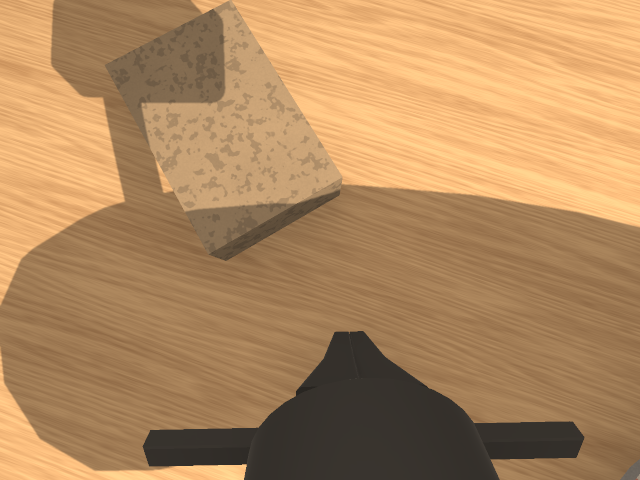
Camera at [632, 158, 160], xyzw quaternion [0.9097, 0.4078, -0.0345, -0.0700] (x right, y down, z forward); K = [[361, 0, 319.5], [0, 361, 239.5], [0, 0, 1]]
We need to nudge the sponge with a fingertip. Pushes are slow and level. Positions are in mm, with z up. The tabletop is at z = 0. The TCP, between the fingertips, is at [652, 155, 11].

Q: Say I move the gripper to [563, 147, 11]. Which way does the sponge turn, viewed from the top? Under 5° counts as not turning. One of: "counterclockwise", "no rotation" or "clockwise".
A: clockwise

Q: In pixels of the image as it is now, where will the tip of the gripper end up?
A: [195, 191]

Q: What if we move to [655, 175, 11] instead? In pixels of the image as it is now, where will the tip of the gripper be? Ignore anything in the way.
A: [391, 311]

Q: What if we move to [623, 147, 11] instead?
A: [285, 298]

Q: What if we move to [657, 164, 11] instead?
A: [373, 333]
